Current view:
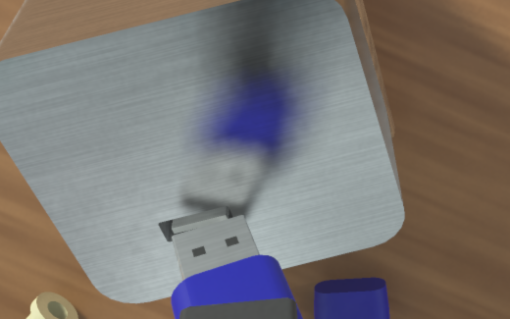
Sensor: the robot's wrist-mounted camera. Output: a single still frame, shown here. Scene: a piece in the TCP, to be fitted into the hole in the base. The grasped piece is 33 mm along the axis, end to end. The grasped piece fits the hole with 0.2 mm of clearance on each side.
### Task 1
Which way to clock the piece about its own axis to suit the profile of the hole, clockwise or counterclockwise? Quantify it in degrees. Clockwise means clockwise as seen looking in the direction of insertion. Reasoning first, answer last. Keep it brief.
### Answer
Across its tip, its midline runs from (173, 245) to (244, 223)
Matched to the hole, that would run from (175, 250) to (243, 218)
So it's rolled about 12° clockwise
=> 12° counterclockwise

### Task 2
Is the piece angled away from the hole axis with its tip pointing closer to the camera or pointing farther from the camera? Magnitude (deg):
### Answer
7° farther

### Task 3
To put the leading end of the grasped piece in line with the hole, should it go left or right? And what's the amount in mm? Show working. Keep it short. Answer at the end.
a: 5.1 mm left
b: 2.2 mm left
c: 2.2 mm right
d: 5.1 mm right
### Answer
Tip at (209, 234), hole at (197, 224)
Gap along the axis ≈ 3.0 mm
Pushed straight in, it lands at (211, 220)
Its miss has a component of 13.1 px right
Scale that way ≈ 6.02 px/mm
Offset = 13.1 / 6.02 = 2.2 mm
=> b

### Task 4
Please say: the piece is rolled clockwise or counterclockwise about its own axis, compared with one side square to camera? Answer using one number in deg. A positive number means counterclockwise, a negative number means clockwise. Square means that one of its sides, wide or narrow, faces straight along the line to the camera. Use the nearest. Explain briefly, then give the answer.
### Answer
Across its tip, its midline runs from (173, 245) to (244, 223)
Square to the camera, that would run from (174, 248) to (244, 220)
So it's rolled about 7° clockwise
=> -7

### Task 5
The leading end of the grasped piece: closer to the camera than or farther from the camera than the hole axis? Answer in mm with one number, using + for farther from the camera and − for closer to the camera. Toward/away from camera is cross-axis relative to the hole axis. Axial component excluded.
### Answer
-1.0

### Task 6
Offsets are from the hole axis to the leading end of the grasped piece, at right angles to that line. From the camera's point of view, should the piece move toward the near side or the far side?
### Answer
Toward the far side.

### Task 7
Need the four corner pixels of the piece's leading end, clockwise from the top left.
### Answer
(171, 234), (243, 213), (246, 233), (175, 255)

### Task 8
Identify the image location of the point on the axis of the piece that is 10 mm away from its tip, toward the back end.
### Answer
(223, 275)

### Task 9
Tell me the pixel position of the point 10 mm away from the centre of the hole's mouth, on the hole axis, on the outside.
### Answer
(191, 270)

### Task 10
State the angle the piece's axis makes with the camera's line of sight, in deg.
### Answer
42

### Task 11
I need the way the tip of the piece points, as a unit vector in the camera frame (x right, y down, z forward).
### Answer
[-0.41, -0.42, 0.81]

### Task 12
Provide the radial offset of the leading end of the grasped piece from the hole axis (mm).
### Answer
2.4
